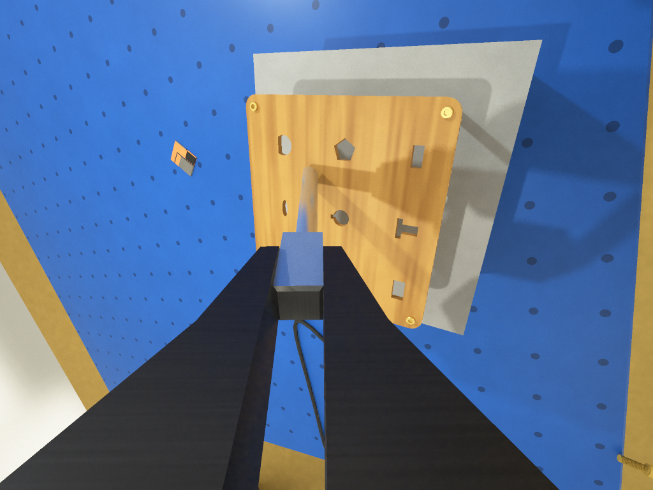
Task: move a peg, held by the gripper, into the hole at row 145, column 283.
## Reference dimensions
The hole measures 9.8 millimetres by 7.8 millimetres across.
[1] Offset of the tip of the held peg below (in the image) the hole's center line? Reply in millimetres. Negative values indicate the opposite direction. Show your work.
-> Tip at (308, 175), hole at (283, 145)
Gap along the axis ≈ 3.3 mm
Pushed straight in, it lands at (312, 174)
Its miss has a component of 35.3 px toward the bottom of the picture
Scale that way ≈ 2.09 px/mm
Offset = 35.3 / 2.09 = 16.9 mm
Answer: 16.9

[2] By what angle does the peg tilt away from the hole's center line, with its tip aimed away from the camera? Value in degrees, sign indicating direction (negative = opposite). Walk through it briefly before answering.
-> Tip at (308, 175)
50 mm back along its center line: (304, 231)
If it were straight, that would be at (241, 199)
The difference has a component of 41.2 px nearer to the camera
At about 2.26 px/mm, that's 41.2 / 2.26 = 18.2 mm
Its rear end leans asin(18.2 / 50) = 21° that way, so its tip points further from the camera
Answer: 21

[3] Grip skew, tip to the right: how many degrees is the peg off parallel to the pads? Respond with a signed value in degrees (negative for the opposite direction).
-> 0

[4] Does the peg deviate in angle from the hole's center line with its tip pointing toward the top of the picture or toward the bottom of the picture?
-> up

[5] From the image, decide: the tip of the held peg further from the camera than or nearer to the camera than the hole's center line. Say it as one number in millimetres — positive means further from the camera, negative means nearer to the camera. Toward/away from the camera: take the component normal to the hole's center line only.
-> -12.1

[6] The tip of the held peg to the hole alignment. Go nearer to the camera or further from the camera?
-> further

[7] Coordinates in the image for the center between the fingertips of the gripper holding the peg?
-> (302, 263)

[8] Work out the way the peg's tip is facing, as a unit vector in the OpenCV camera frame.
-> [-0.02, -0.58, 0.82]
